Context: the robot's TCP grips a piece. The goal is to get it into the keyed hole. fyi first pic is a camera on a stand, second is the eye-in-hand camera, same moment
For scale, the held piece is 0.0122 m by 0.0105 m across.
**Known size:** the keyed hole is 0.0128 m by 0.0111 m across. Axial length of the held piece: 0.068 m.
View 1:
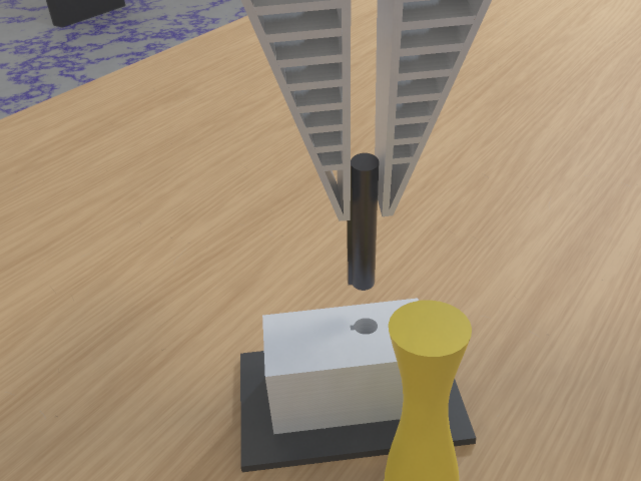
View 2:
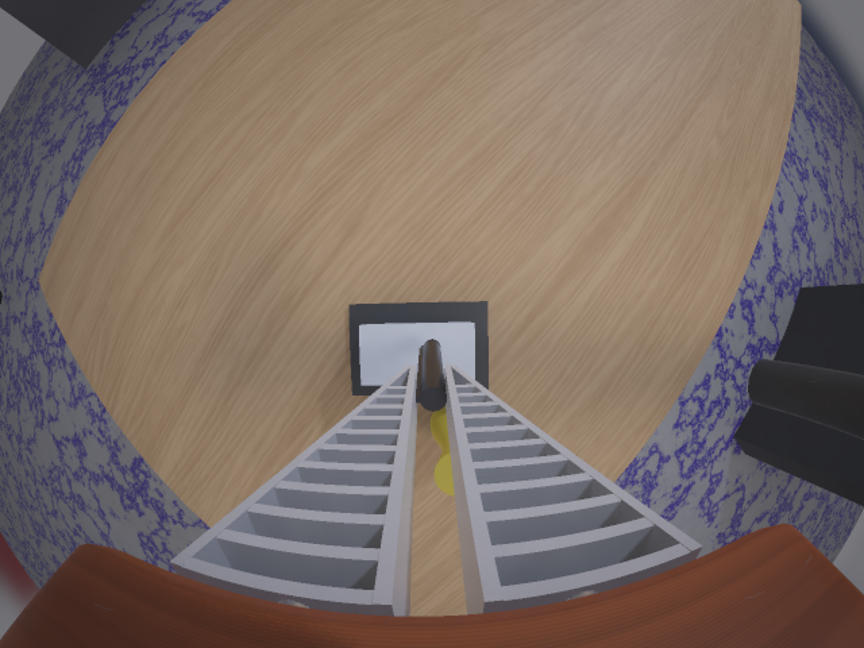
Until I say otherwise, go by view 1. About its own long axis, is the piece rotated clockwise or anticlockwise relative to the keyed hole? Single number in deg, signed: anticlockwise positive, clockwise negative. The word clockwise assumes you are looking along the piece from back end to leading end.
0

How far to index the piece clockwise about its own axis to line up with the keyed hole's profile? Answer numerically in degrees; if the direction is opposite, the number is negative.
0

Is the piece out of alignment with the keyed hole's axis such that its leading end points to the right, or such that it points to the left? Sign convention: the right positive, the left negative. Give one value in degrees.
-1

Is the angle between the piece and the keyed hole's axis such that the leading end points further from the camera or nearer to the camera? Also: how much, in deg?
further, 11 degrees

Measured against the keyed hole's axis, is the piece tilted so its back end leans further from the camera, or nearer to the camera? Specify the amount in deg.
nearer, 11 degrees
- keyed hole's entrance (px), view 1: [365, 326]
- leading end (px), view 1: [363, 281]
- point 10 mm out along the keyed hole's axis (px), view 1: [365, 309]
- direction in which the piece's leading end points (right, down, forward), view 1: [0.04, 0.69, 0.72]
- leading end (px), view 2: [431, 349]
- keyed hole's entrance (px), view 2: [432, 347]
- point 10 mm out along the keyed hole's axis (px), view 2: [432, 349]
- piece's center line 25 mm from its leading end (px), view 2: [432, 363]
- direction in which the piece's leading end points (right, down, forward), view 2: [-0.04, -0.22, 0.97]
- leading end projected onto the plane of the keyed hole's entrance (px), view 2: [431, 345]
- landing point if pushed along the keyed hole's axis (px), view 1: [364, 324]
